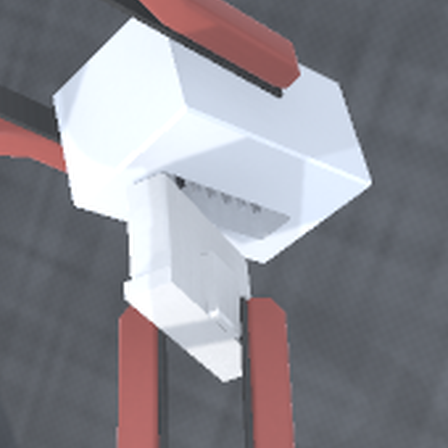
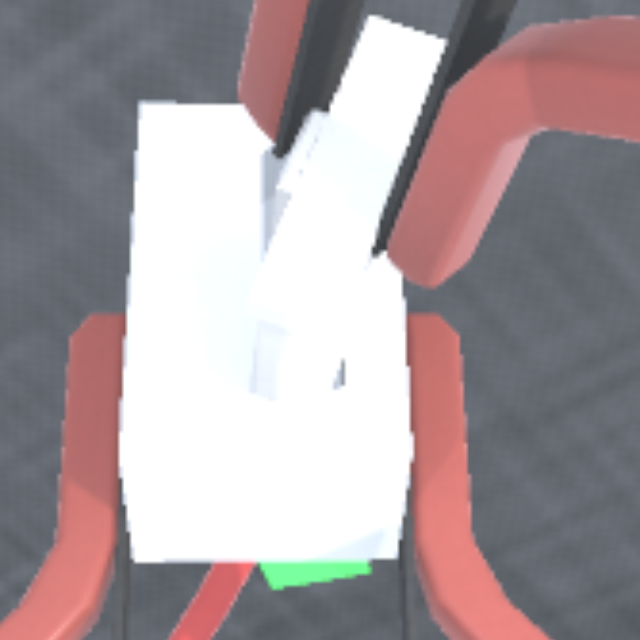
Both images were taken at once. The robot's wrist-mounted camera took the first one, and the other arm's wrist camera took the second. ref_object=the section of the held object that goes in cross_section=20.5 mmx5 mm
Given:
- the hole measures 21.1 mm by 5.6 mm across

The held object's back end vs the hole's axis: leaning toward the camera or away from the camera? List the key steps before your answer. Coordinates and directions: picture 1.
If it were straight, the held object would be seen about 58° from end-on
It's seen about 54° from end-on
Its back end leans 58 - 54 = 4° toward the camera, so its leading end points away from the camera
So: toward

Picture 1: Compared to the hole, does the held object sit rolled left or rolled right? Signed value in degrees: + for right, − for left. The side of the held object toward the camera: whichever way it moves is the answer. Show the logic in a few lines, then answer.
Across its leading end, its midline runs from (170, 232) to (208, 217)
Matched to the hole, that would run from (175, 235) to (203, 214)
So it's rolled about 20° right
So: 20

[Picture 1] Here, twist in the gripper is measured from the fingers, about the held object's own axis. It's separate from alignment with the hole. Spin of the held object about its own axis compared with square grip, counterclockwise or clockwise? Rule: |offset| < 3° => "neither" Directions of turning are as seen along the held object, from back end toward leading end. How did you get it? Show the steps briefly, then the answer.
Across its leading end, its midline runs from (170, 232) to (208, 217)
Square in the fingers, that would run from (167, 226) to (210, 223)
So it's rolled about 27° counterclockwise
So: counterclockwise

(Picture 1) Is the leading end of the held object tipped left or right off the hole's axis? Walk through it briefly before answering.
Leading end at (189, 224)
10 mm back along its center line: (196, 297)
If it were straight, that would be at (207, 298)
The difference has a component of 10.6 px left
At about 9.0 px/mm, that's 10.6 / 9.0 = 1.2 mm
Its back end leans asin(1.2 / 10) = 7° that way, so its leading end points right
So: right

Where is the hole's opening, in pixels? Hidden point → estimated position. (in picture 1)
(215, 208)

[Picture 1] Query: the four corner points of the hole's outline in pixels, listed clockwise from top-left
(131, 198), (162, 171), (293, 217), (261, 240)

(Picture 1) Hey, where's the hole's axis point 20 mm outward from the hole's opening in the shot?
(255, 358)

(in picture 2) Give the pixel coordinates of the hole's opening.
(302, 262)

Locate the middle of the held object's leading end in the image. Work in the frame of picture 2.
(335, 279)

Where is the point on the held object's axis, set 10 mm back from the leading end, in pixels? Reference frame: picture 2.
(347, 205)

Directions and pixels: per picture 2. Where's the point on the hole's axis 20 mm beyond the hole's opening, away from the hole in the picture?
(308, 66)

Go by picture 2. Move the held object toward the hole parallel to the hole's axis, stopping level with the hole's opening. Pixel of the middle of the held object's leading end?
(334, 293)

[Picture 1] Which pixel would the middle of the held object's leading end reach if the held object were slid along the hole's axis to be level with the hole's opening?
(186, 212)

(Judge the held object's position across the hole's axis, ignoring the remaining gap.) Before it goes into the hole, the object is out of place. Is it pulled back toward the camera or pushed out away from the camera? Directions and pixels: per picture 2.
Pulled back

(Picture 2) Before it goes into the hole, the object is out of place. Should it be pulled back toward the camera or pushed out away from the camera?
Pushed out
